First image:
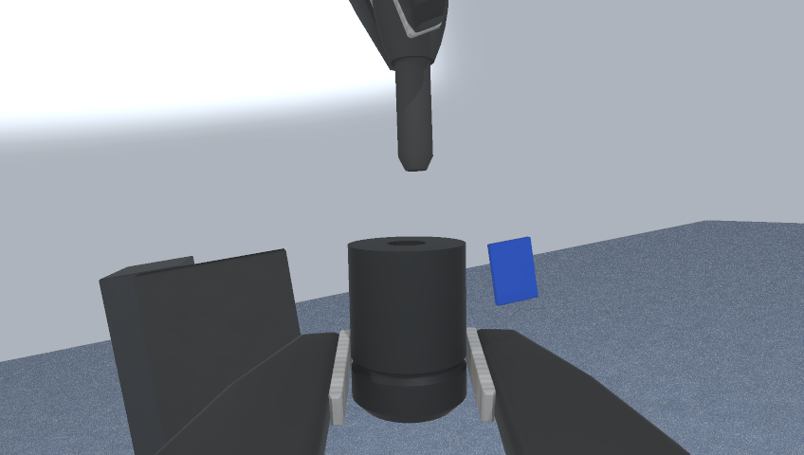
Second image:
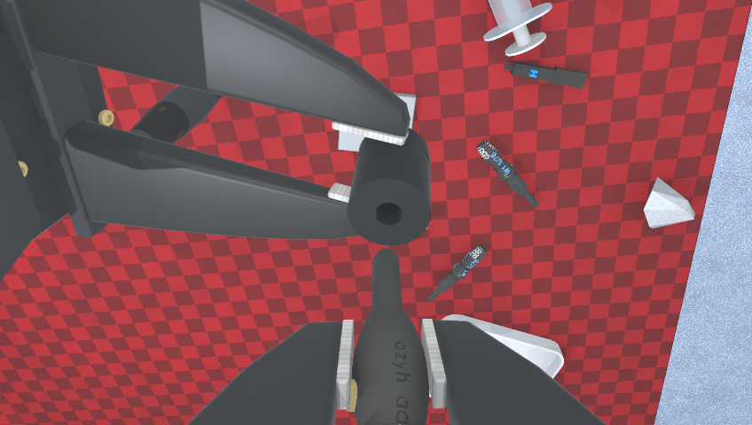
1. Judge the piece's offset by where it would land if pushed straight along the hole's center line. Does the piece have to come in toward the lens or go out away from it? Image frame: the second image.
in
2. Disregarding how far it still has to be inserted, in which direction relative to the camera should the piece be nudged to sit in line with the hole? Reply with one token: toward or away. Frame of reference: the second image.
toward
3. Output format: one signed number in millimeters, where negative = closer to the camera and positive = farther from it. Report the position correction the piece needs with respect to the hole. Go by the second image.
-1.5
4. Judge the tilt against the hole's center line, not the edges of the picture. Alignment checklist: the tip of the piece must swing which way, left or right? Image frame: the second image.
right
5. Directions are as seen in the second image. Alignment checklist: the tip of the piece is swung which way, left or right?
left
